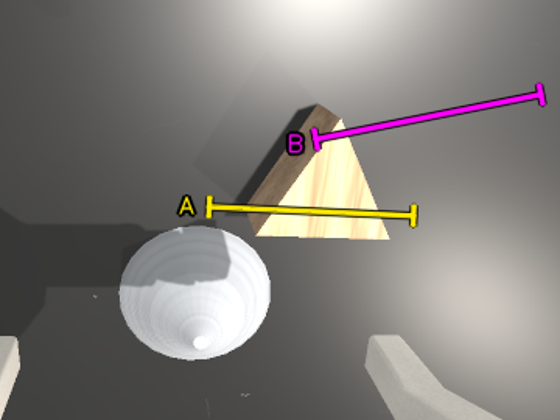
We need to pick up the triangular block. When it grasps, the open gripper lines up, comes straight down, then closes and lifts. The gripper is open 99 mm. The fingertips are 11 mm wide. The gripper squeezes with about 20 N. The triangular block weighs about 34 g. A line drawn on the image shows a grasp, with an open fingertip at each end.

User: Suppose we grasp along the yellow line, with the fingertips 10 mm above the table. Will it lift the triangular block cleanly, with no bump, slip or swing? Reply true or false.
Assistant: true
